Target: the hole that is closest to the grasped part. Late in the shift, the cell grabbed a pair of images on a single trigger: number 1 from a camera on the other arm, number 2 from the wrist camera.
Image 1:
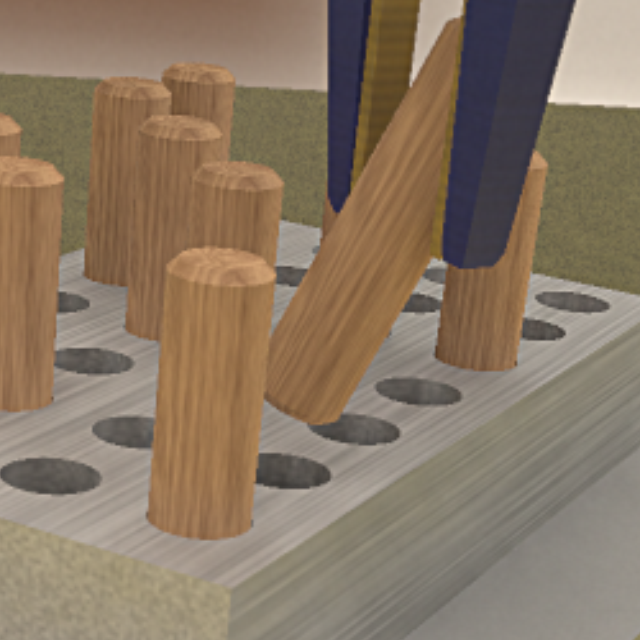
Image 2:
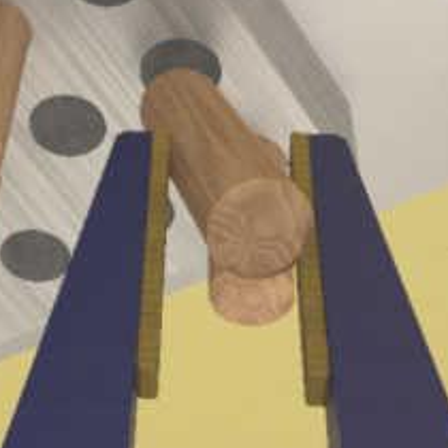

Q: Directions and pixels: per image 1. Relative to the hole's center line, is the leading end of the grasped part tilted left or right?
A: left
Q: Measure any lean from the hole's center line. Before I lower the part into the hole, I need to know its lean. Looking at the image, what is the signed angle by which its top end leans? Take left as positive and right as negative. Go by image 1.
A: -23°
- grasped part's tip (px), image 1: x=289, y=403
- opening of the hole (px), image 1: x=281, y=470
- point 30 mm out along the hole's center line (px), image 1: x=306, y=241
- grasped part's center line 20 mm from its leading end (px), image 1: x=368, y=267
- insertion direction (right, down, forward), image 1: [-0.07, 0.89, 0.44]
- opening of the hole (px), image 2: x=180, y=72
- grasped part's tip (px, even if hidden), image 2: x=178, y=105
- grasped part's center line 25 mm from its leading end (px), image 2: x=214, y=159
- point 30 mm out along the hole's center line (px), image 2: x=174, y=195
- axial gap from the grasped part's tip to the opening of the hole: 9.1 mm
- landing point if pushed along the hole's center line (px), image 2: x=180, y=71
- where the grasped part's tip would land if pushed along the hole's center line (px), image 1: x=282, y=470
